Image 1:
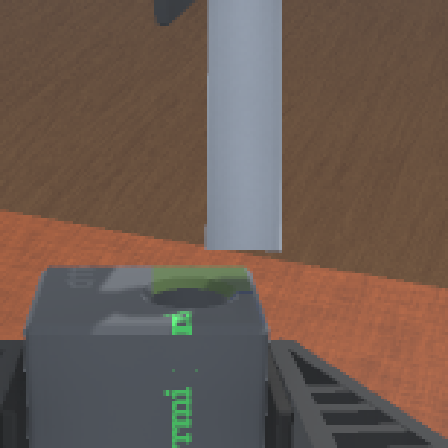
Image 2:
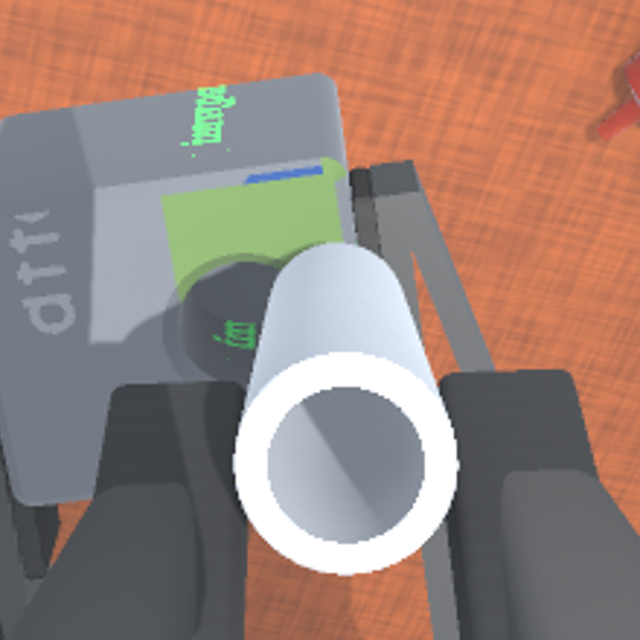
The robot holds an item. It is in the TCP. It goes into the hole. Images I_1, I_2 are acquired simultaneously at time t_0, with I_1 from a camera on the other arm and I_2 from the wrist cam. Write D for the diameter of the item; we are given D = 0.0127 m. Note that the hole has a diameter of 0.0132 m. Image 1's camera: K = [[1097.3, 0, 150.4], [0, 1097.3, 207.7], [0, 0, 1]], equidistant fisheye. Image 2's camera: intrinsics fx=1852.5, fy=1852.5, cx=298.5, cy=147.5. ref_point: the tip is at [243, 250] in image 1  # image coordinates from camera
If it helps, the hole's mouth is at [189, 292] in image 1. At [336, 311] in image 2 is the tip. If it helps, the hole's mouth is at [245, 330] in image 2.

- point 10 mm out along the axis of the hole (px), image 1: [189, 233]
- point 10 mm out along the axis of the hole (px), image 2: [244, 376]
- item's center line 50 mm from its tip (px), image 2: [342, 411]
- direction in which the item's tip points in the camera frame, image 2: [0.01, -0.04, 1.00]
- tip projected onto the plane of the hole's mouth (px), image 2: [334, 284]
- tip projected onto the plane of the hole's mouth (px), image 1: [242, 285]

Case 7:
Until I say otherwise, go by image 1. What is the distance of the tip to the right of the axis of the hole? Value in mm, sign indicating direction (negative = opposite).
9

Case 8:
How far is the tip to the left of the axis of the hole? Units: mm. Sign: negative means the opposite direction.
-9

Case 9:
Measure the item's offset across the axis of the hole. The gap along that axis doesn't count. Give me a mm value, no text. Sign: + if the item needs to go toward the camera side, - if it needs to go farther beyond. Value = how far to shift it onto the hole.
4

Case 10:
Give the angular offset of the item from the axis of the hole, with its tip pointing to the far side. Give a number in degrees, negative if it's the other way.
-17

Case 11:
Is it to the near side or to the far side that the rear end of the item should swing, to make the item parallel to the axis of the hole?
near side
